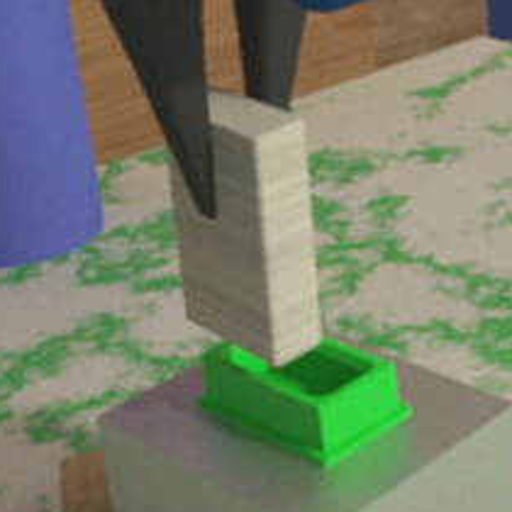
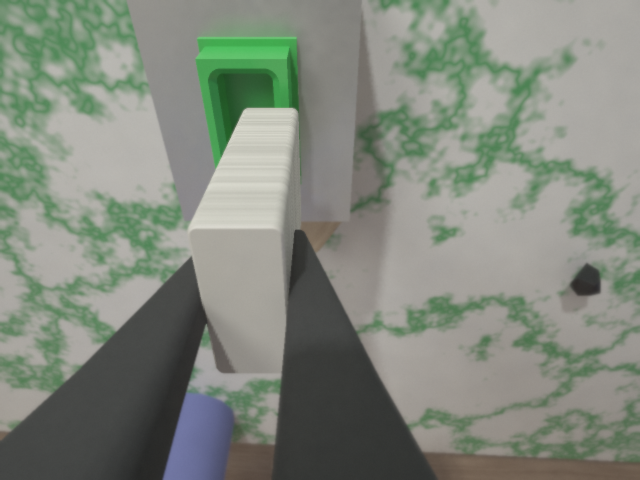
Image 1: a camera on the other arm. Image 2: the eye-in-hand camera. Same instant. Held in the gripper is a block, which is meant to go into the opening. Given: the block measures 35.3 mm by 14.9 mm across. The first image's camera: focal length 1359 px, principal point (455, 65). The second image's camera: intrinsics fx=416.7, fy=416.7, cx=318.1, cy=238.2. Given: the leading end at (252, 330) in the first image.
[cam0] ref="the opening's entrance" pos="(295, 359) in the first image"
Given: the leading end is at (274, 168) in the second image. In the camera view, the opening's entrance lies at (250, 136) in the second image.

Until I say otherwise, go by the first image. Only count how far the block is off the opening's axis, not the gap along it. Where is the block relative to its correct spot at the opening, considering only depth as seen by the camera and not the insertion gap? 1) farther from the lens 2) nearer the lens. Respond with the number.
2
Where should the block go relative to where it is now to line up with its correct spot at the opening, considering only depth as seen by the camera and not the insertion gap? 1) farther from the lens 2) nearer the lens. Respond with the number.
1
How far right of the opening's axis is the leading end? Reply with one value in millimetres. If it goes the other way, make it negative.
-9.3
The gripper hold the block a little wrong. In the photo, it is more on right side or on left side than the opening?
Left side
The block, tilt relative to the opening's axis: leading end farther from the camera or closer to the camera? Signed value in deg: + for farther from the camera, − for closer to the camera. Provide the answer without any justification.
4
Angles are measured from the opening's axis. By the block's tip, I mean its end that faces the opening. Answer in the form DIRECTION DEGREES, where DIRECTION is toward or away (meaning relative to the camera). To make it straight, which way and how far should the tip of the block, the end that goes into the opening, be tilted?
toward 4
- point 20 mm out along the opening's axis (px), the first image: (285, 285)
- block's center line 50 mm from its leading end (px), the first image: (233, 142)
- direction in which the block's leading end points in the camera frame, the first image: [0.03, 0.94, 0.35]
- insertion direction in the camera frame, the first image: [0.09, 0.95, 0.29]
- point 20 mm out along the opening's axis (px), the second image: (239, 171)
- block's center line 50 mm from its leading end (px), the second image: (251, 280)
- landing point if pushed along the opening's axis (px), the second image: (277, 151)
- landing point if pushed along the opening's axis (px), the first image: (257, 367)
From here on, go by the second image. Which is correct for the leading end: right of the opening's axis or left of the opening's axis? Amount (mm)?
right, 9.0 mm
